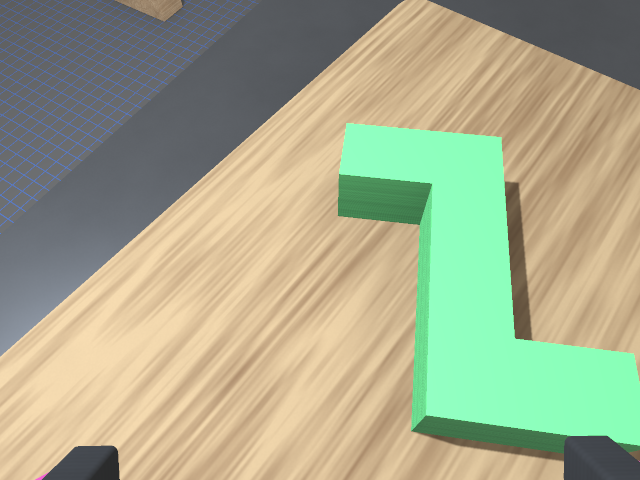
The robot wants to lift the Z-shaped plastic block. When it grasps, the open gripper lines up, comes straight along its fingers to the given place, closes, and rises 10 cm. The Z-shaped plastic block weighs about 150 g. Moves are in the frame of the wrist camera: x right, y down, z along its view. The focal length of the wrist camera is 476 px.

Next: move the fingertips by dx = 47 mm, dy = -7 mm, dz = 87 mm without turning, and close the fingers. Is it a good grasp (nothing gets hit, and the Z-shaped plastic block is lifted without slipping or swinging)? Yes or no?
No

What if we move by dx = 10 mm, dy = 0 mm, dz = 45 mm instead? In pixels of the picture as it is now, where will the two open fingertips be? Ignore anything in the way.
(218, 394) and (517, 387)
